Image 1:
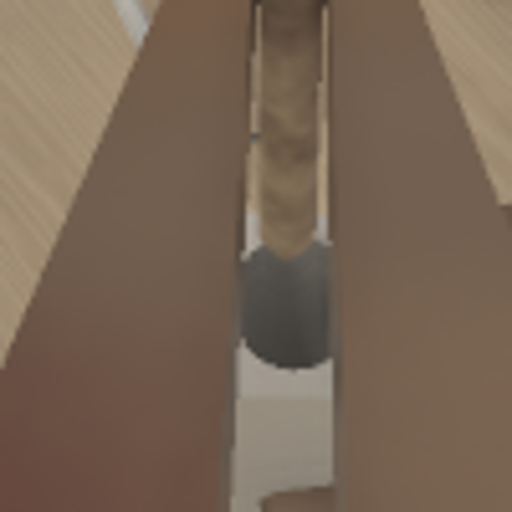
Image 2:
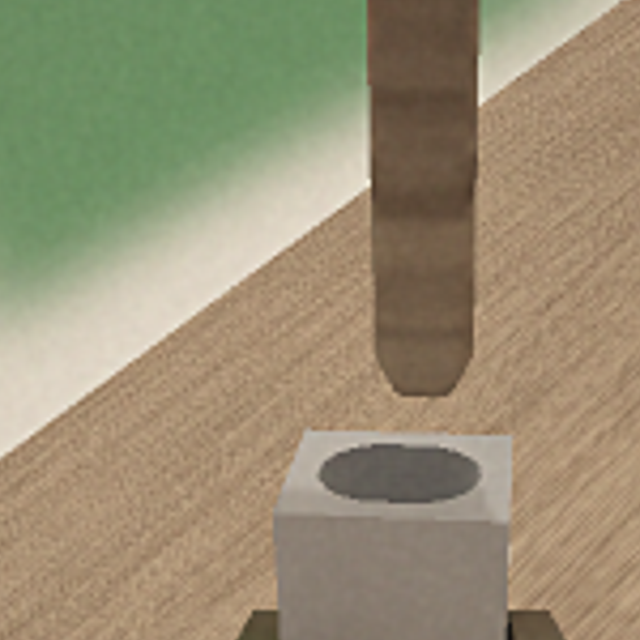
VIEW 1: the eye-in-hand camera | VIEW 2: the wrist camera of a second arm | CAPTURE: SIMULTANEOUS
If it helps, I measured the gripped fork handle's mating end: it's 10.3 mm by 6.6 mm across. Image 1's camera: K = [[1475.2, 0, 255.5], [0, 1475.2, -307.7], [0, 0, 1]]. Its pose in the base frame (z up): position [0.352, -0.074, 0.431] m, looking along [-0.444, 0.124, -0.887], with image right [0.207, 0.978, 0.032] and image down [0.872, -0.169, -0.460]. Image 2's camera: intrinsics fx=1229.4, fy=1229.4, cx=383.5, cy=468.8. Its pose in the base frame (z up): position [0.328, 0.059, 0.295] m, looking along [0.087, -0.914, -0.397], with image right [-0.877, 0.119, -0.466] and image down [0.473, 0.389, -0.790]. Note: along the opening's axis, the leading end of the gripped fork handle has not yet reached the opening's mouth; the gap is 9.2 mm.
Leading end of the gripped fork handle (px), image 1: [287, 235]
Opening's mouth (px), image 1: [294, 300]
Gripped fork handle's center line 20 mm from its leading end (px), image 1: [288, 125]
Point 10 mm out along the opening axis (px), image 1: [294, 250]
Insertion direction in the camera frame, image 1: [0.01, 0.81, 0.59]
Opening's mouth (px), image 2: [399, 472]
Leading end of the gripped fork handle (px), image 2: [423, 390]
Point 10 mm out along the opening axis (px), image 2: [398, 385]
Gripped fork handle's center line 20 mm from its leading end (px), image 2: [423, 199]
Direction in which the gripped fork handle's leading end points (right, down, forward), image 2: [0.02, 0.89, 0.45]
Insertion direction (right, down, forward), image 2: [0.02, 0.89, 0.45]
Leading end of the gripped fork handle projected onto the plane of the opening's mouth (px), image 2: [424, 469]
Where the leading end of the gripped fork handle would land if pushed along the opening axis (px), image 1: [286, 280]
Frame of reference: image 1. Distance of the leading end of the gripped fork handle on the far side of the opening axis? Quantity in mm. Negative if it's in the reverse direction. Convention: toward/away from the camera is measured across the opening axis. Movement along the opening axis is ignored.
3
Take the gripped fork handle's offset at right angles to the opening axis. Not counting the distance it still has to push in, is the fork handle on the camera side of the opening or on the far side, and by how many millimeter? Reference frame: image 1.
On the far side, 3 mm.
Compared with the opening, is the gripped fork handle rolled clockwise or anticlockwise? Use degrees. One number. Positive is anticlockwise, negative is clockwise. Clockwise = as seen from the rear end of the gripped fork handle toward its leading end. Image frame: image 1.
0.0
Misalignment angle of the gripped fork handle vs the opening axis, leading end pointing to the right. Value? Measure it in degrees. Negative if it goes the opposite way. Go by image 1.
-0.2
